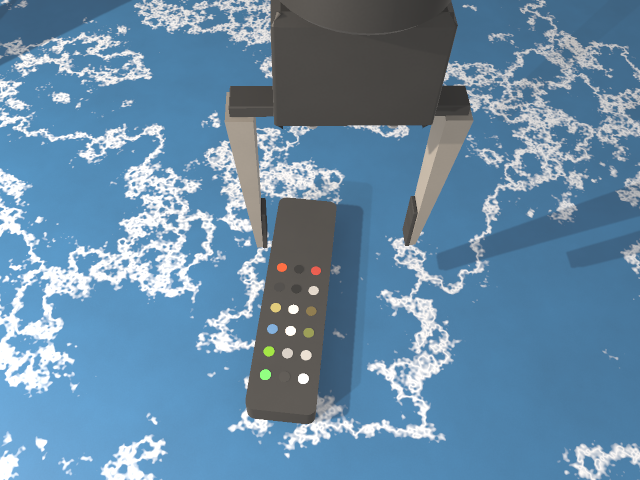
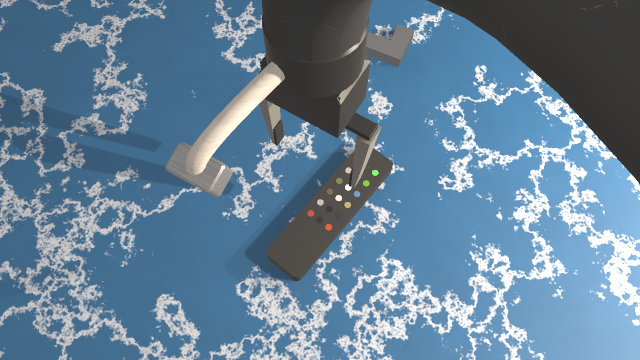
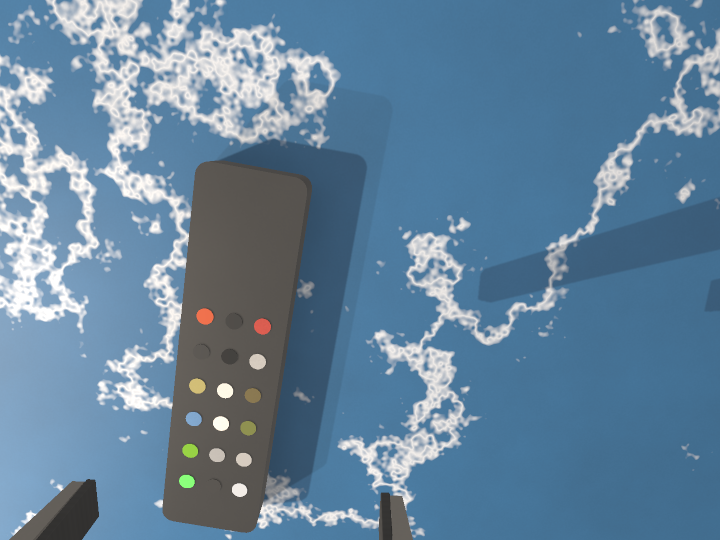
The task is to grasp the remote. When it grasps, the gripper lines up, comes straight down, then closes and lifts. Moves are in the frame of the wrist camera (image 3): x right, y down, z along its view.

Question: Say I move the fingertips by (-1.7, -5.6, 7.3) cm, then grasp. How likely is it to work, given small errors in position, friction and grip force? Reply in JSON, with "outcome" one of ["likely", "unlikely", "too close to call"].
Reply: {"outcome": "likely"}
